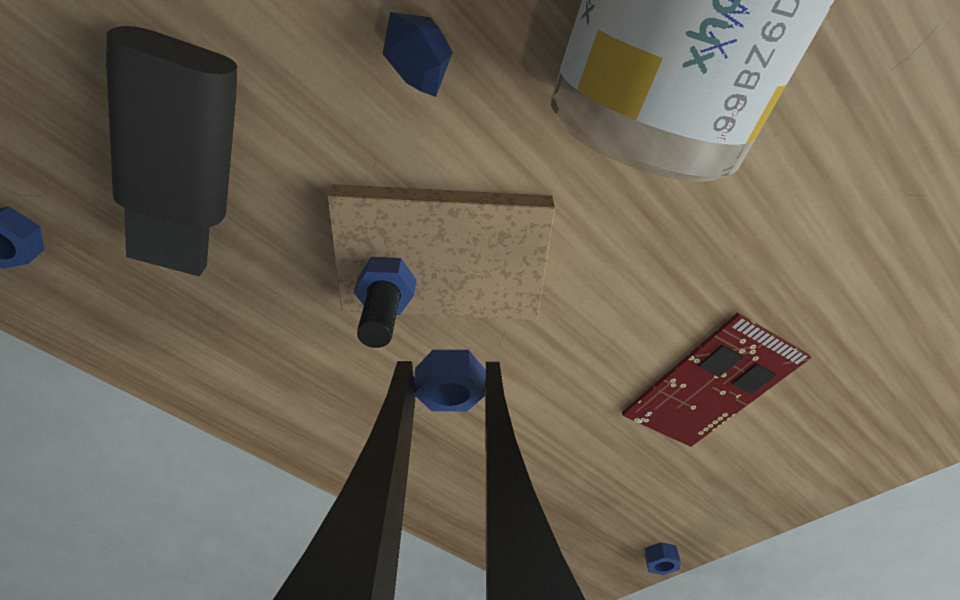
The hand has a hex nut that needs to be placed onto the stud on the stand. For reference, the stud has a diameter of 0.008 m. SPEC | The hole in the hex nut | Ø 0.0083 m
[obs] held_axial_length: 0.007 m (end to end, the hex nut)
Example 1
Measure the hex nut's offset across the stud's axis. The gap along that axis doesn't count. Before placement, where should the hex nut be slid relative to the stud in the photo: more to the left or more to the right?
It should be slid more to the left.
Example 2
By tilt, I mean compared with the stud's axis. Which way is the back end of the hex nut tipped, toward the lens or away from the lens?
Away from the lens
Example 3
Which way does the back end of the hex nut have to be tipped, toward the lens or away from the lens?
Toward the lens
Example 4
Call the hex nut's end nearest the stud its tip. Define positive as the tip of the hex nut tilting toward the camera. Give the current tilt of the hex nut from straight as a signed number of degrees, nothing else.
8.9
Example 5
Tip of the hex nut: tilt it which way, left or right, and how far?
3.4° to the right
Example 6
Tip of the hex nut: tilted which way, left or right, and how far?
3.4° to the left
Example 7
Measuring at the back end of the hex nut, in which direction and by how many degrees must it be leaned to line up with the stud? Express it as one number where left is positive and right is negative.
+3.4°
